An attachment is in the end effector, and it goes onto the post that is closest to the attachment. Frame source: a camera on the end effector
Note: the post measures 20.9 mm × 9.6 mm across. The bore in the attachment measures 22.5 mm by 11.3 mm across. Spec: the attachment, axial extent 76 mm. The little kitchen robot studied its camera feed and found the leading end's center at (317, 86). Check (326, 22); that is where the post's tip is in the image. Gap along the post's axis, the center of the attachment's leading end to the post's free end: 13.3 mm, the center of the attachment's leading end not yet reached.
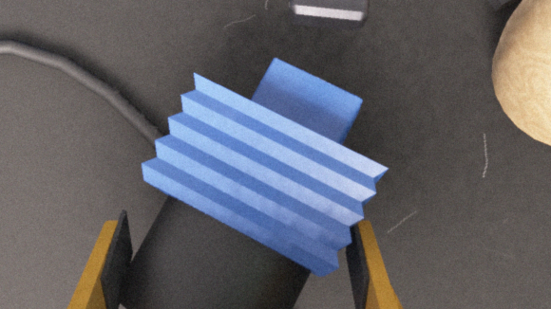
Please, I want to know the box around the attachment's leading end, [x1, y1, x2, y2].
[273, 56, 363, 114]
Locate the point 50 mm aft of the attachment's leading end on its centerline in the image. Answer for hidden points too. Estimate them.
(232, 244)
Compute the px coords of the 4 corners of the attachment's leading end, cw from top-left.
(273, 56), (363, 98), (357, 114), (275, 75)
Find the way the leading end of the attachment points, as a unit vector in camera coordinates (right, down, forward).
[0.47, -0.87, 0.17]
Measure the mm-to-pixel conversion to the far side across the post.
1.7
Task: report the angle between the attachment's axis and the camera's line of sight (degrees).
73°
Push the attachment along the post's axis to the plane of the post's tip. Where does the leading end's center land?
(321, 43)
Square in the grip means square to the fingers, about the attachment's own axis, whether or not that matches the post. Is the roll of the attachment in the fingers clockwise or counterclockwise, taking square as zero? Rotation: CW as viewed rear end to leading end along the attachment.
counterclockwise
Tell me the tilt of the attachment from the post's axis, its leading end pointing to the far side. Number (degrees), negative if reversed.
-1
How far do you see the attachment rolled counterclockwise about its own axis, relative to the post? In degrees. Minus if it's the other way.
4
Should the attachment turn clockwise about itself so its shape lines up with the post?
yes
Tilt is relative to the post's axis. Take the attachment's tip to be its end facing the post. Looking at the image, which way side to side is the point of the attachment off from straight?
Right
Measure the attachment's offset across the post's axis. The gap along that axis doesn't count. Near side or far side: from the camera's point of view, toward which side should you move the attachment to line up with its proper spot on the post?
Near side
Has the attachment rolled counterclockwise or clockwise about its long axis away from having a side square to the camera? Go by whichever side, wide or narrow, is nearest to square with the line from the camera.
counterclockwise
